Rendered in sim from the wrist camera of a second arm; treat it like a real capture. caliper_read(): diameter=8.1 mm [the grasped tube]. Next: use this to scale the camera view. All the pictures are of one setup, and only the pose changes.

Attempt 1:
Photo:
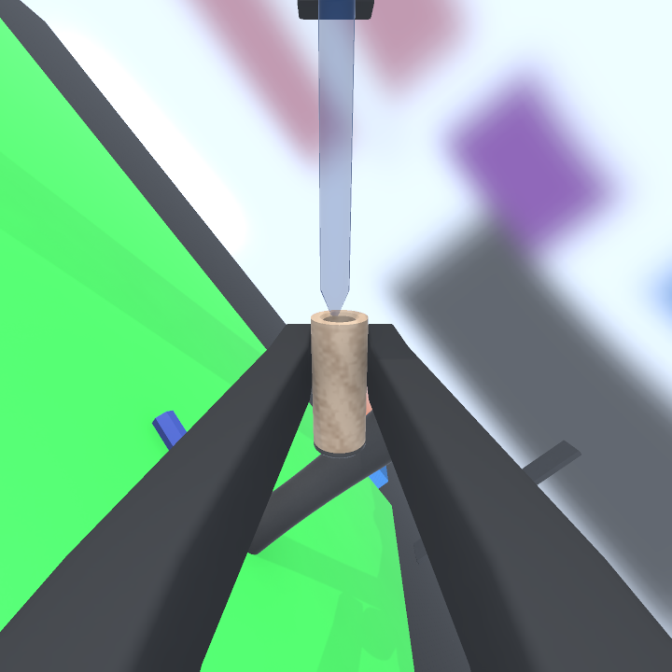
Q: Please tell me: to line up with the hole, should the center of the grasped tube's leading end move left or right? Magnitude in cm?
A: right, 0.14 cm

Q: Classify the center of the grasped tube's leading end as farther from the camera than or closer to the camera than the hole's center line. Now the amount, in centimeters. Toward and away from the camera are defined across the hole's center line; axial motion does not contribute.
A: closer, 0.18 cm

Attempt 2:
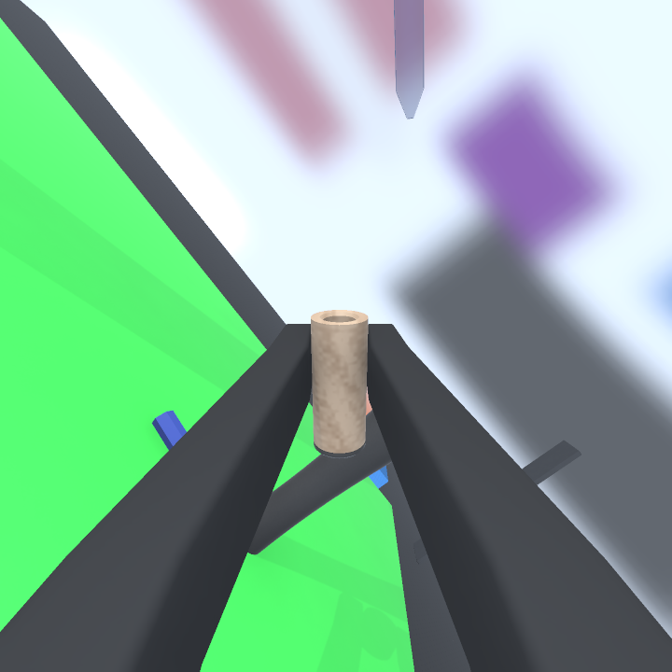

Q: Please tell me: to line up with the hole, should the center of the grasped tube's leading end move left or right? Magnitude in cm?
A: left, 1.91 cm

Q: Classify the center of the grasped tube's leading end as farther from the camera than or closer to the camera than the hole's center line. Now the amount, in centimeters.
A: farther, 2.49 cm

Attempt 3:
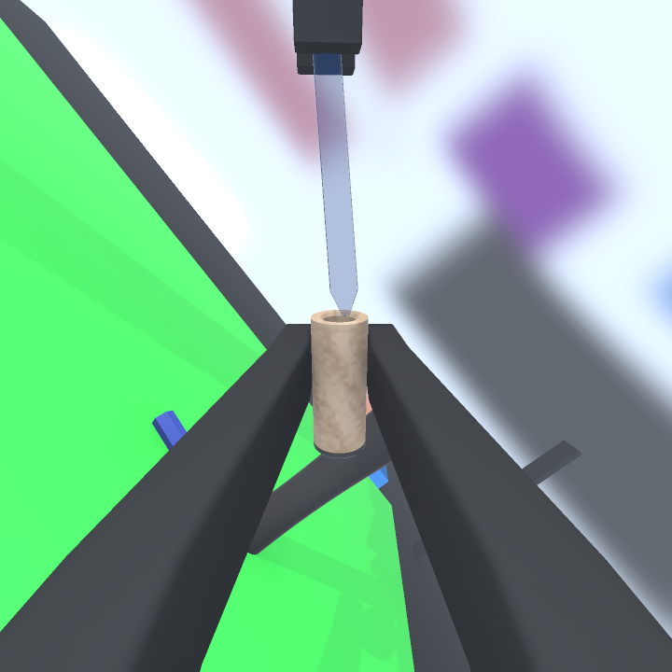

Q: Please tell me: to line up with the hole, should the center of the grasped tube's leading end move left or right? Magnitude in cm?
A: left, 0.18 cm

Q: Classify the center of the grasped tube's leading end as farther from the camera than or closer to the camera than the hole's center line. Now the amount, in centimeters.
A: closer, 0.03 cm

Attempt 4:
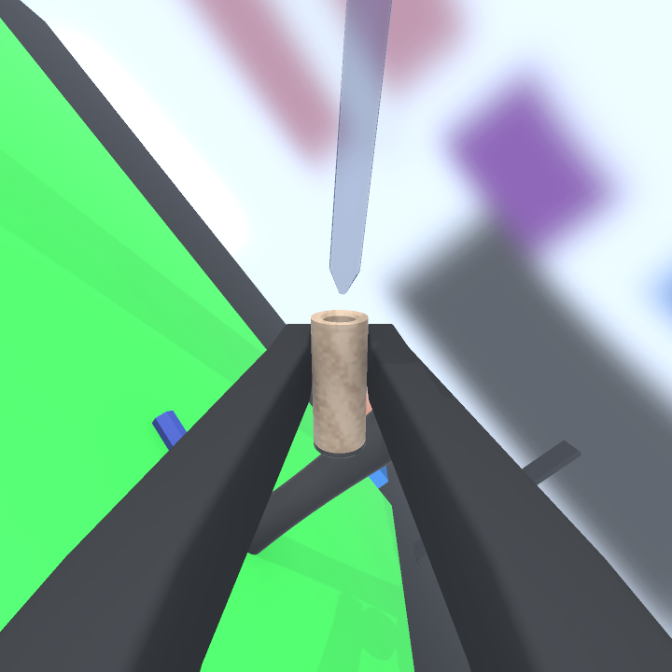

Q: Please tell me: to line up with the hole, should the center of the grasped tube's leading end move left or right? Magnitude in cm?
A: left, 0.08 cm

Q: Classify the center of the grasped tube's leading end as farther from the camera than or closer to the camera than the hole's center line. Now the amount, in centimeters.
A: closer, 0.37 cm

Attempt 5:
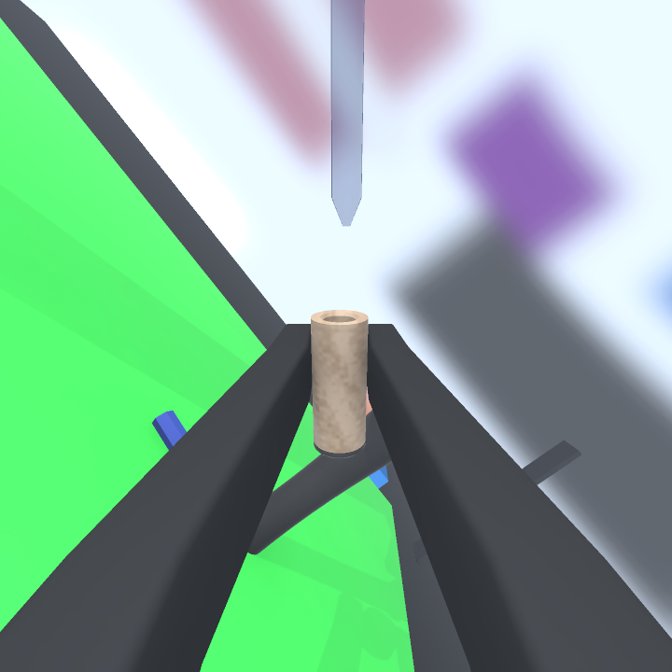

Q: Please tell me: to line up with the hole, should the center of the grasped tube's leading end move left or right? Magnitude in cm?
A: left, 0.18 cm

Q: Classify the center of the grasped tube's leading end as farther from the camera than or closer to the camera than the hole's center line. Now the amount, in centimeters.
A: farther, 0.22 cm

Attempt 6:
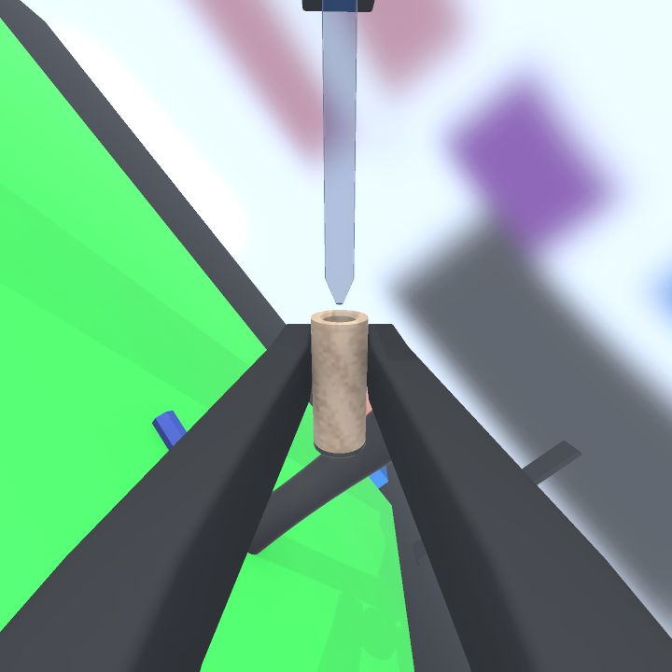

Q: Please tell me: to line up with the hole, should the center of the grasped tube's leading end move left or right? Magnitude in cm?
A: 0.00 cm

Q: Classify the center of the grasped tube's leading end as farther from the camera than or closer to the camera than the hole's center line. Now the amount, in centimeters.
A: 0.00 cm

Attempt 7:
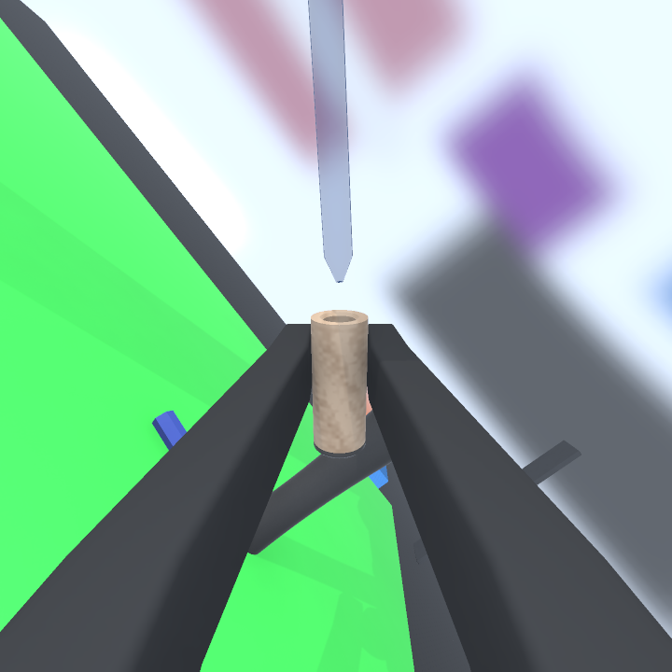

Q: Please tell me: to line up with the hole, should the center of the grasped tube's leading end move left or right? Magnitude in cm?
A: 0.00 cm

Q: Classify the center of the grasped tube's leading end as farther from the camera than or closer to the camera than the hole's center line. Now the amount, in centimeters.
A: farther, 0.29 cm

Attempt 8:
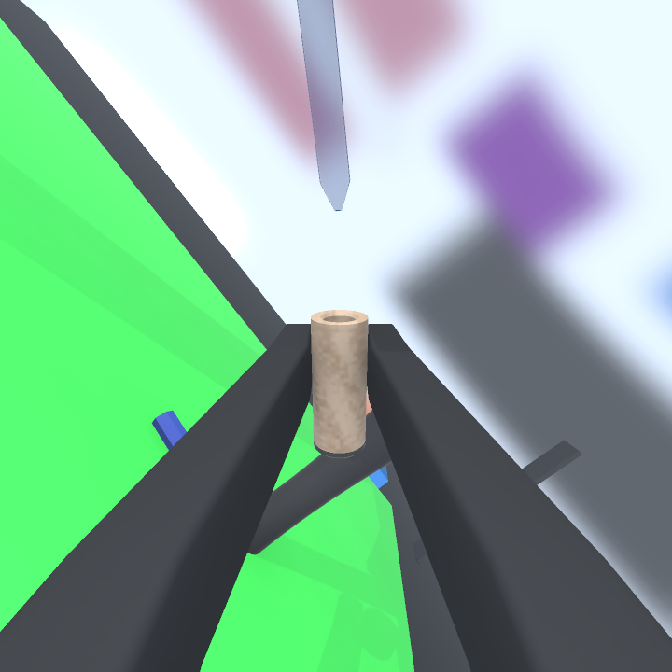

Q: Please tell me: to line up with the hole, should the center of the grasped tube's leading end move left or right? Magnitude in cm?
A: right, 0.03 cm

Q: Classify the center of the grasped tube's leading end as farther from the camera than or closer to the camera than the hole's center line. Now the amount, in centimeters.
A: farther, 0.41 cm
